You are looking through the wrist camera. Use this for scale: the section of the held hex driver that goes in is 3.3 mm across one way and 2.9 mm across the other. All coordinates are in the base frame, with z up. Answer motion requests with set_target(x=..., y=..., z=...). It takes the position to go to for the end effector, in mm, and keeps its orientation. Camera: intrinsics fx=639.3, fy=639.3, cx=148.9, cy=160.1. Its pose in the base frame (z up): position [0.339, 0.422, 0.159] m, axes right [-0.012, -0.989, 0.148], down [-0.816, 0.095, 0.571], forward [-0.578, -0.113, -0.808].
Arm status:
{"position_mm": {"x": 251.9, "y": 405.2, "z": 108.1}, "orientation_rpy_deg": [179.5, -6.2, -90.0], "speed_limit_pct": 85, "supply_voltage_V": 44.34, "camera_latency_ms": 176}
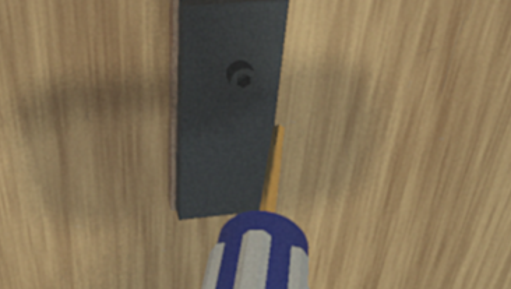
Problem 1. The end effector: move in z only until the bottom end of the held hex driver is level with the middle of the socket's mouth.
set_target(x=251.9, y=405.2, z=97.2)
